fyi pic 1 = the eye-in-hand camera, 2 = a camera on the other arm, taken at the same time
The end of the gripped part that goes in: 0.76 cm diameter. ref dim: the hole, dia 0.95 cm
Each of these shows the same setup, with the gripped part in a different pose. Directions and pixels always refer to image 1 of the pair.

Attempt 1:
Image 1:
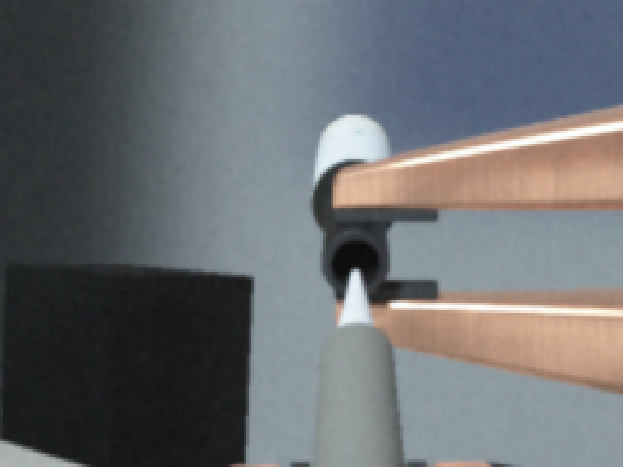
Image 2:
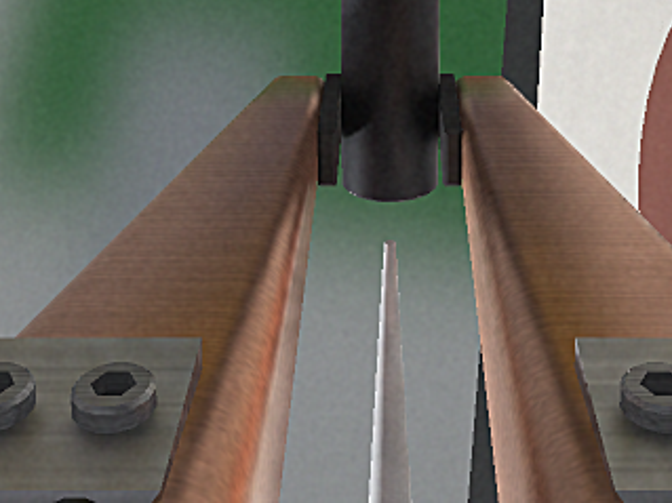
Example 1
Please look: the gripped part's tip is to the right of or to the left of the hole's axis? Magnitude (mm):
0.0 mm

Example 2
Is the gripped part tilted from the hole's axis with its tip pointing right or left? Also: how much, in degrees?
0°

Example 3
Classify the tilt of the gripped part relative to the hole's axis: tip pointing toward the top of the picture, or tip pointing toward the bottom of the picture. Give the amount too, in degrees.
0°
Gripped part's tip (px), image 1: (355,274)
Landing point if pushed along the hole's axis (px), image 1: (355,264)
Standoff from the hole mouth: 8.4 mm

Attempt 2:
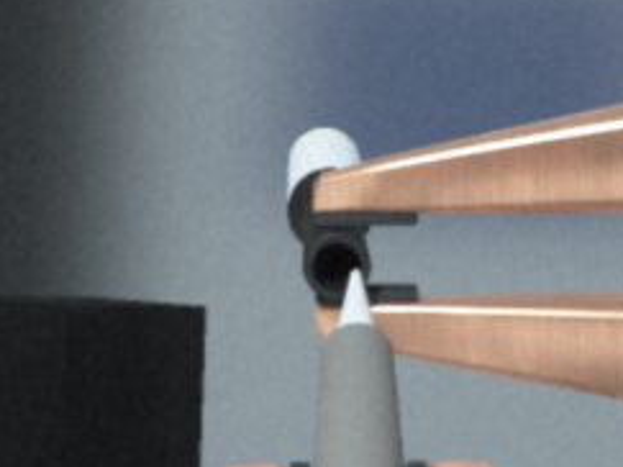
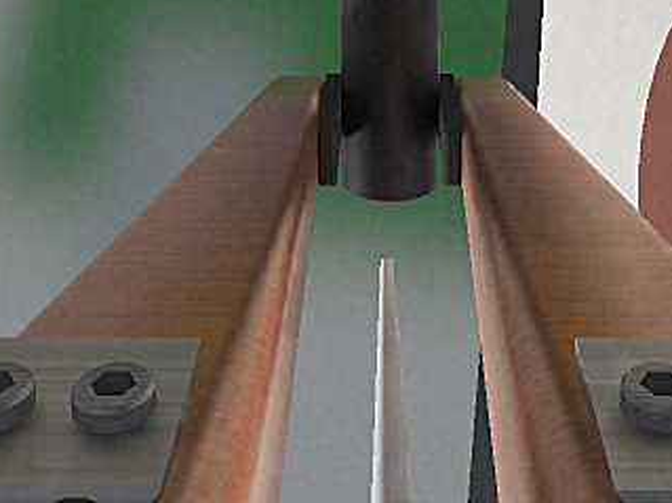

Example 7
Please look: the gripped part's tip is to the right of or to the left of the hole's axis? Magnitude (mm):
3.3 mm right

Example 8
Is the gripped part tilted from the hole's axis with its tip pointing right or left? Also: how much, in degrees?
2° right

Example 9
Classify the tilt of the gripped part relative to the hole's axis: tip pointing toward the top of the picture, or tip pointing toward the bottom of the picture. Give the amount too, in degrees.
1° up
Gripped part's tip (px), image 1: (355,274)
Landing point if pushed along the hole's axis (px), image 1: (354,264)
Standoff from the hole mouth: 9.0 mm

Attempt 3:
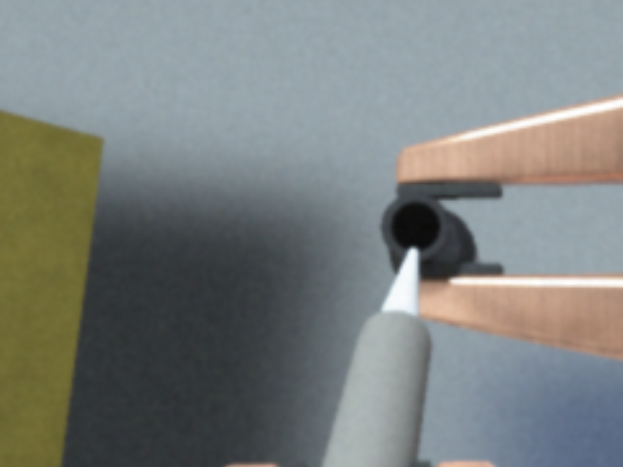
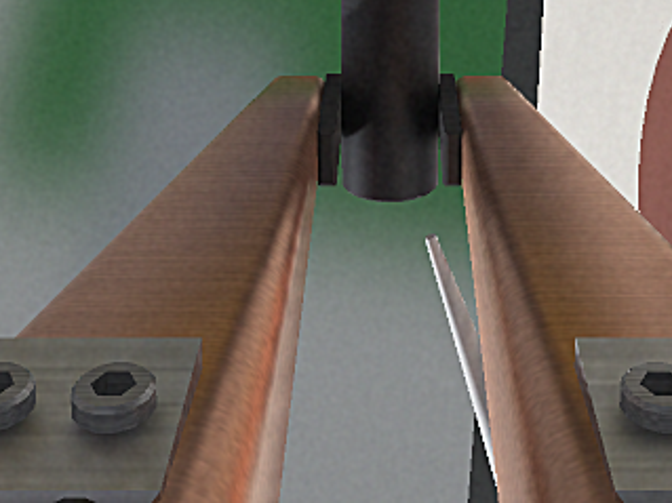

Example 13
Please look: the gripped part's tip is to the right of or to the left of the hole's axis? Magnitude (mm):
0.1 mm right

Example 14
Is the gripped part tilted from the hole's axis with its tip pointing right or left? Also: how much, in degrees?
0°

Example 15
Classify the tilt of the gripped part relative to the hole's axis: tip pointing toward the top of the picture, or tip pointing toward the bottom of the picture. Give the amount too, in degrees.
19° up
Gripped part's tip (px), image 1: (413,253)
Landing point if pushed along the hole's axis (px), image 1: (416,255)
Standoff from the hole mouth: 7.5 mm

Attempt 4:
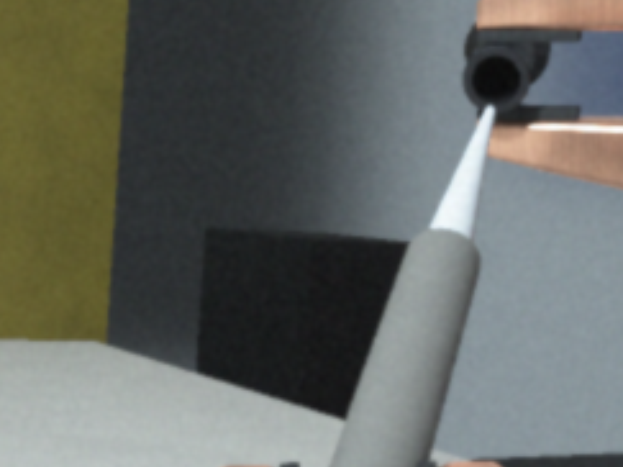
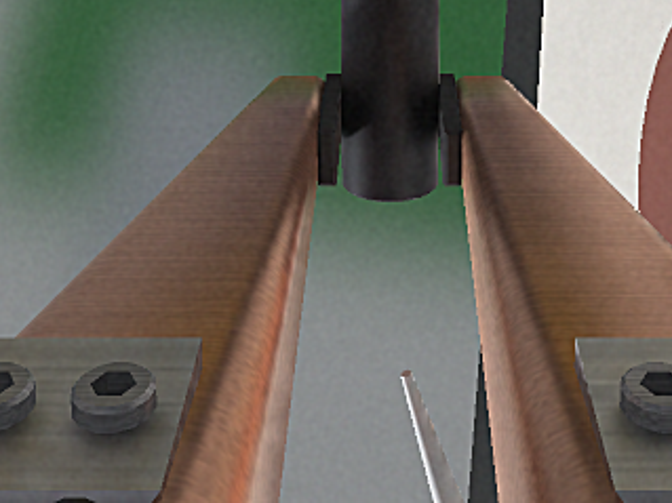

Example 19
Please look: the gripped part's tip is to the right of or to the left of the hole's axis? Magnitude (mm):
0.2 mm right

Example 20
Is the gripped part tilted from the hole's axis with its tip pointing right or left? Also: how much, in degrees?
5° right

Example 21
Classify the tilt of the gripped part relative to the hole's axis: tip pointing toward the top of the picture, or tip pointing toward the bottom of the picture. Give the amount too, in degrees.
16° up
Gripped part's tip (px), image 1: (490,110)
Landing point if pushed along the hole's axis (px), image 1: (496,91)
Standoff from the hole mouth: 27.6 mm
